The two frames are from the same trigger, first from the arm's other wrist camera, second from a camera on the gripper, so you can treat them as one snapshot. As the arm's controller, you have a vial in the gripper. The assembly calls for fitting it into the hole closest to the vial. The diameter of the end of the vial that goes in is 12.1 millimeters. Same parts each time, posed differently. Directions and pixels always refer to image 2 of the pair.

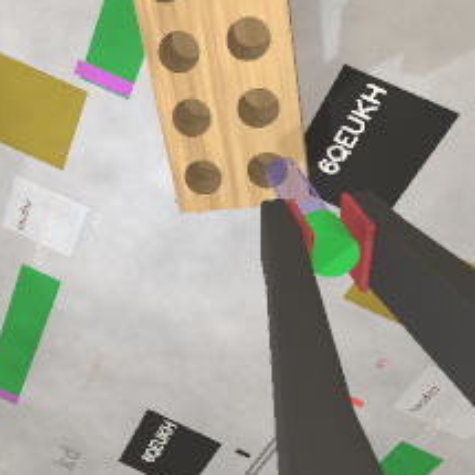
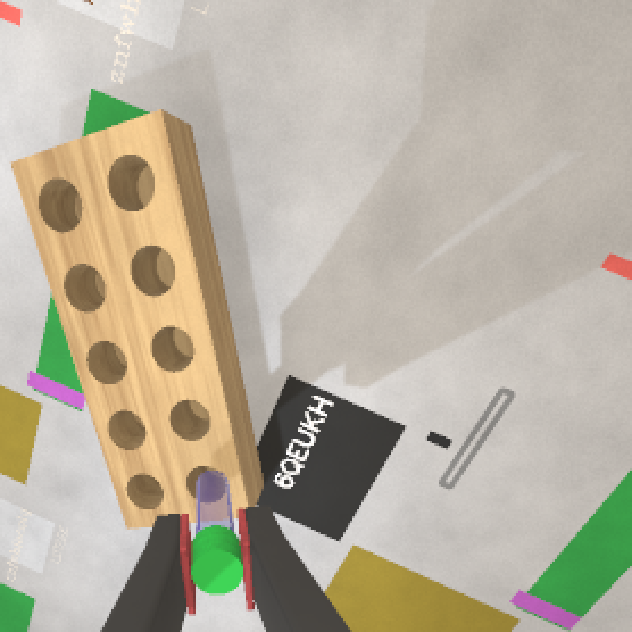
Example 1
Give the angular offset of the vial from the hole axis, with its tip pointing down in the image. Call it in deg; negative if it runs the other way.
0
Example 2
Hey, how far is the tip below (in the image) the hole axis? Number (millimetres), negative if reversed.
-4.8
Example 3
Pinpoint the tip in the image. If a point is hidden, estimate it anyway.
[212, 484]

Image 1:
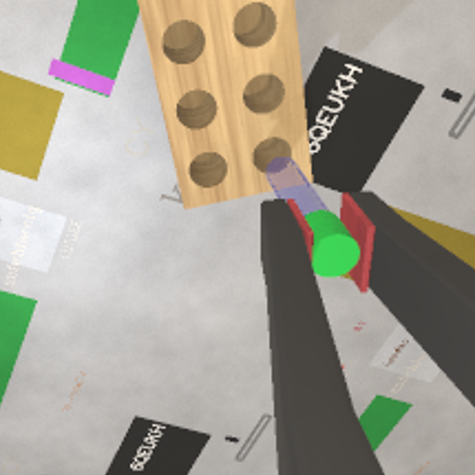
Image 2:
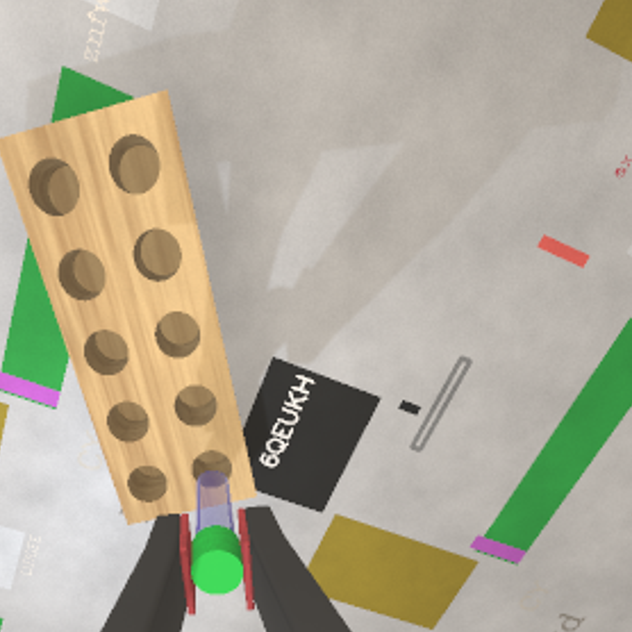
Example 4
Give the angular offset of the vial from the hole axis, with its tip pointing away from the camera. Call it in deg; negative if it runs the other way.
0
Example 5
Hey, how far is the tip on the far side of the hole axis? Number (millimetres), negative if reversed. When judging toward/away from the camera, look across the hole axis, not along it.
0.0
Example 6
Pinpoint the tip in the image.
[212, 484]

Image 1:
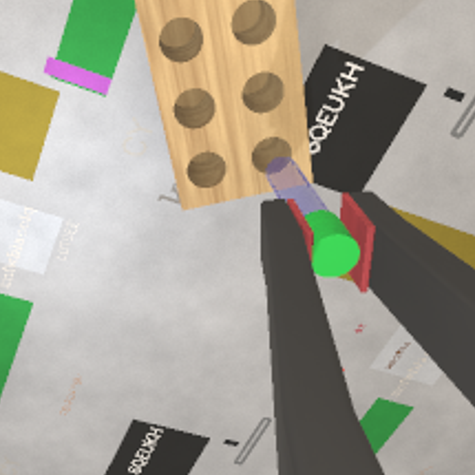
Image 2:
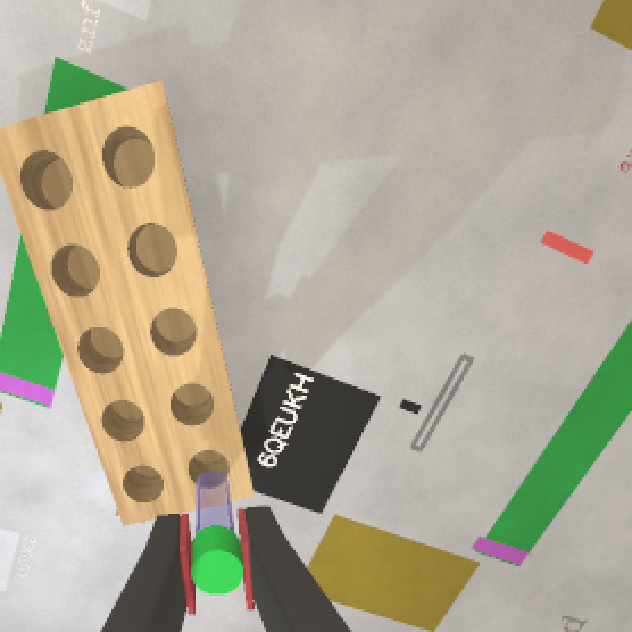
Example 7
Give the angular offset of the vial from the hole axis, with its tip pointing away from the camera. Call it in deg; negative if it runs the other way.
0
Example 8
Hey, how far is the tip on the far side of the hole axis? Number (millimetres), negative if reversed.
1.6
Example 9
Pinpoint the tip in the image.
[212, 484]

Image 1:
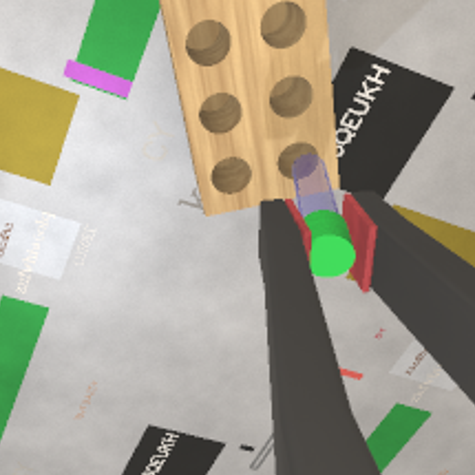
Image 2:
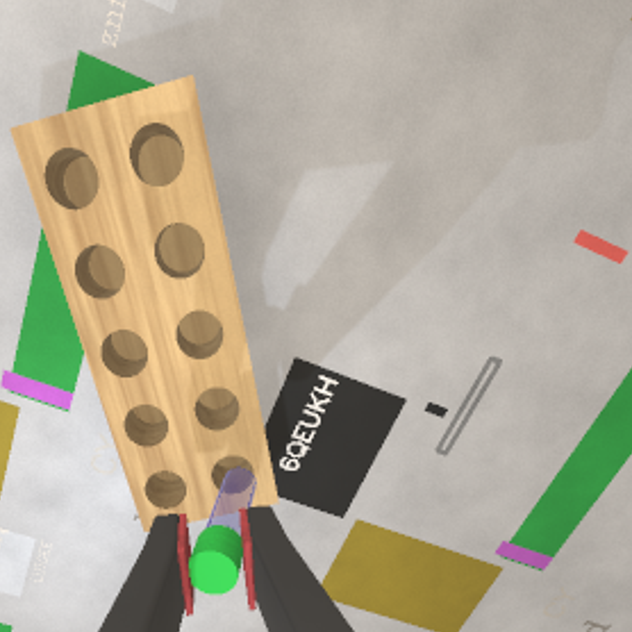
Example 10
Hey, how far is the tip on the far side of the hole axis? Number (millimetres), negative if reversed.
0.6
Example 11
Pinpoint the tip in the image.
[240, 481]

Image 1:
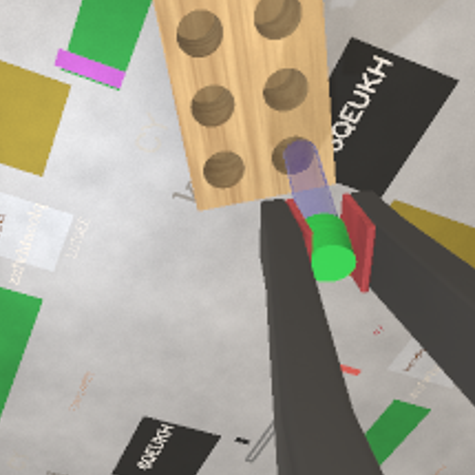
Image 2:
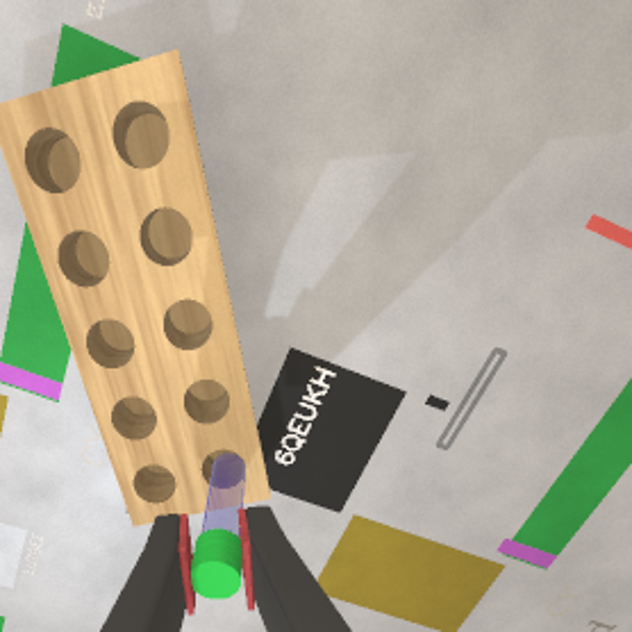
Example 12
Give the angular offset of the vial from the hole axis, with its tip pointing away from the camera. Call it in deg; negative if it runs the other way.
-8
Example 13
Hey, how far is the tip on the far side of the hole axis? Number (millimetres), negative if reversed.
-1.7
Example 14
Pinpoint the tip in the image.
[229, 466]

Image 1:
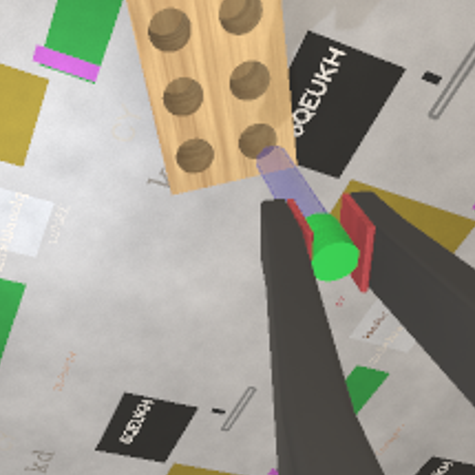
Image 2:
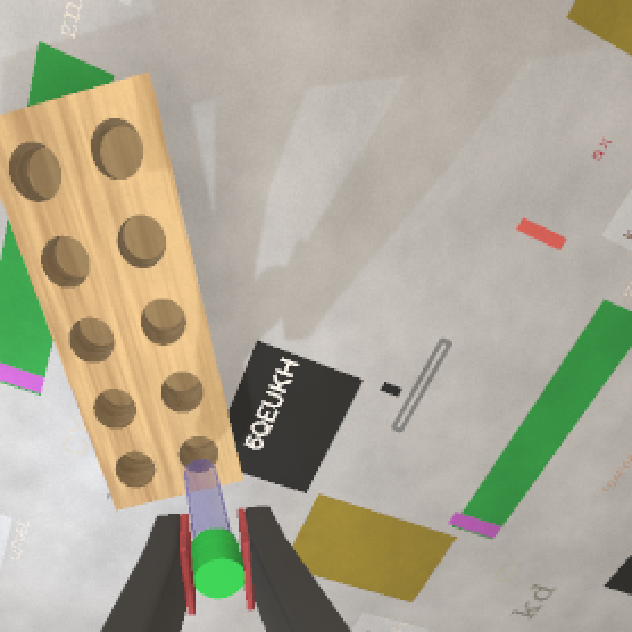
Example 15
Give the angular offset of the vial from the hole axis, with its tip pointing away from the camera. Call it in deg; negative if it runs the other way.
-4
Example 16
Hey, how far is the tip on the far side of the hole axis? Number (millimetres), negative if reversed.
-1.9
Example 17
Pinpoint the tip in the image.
[200, 472]
